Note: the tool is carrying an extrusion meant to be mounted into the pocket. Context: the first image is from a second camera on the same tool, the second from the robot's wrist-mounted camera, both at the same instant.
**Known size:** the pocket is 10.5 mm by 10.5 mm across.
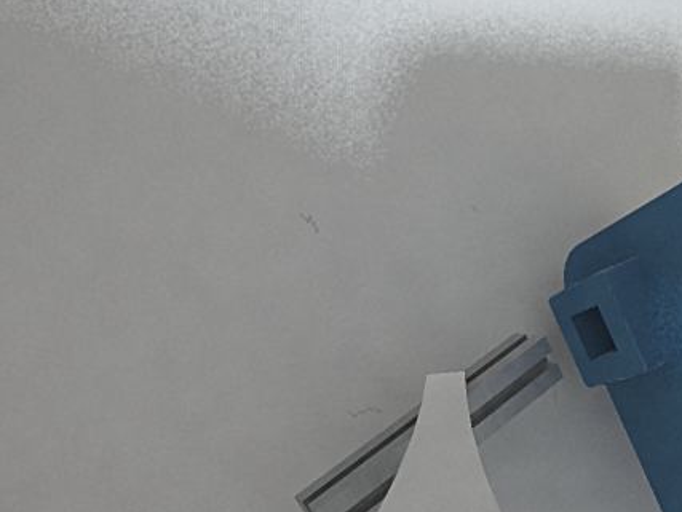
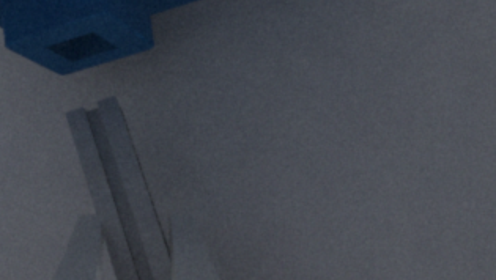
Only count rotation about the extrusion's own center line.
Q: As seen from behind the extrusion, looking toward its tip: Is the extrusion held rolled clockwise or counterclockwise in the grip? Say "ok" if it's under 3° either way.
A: counterclockwise
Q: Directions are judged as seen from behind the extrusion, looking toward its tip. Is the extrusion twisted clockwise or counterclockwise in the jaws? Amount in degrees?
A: 8° counterclockwise
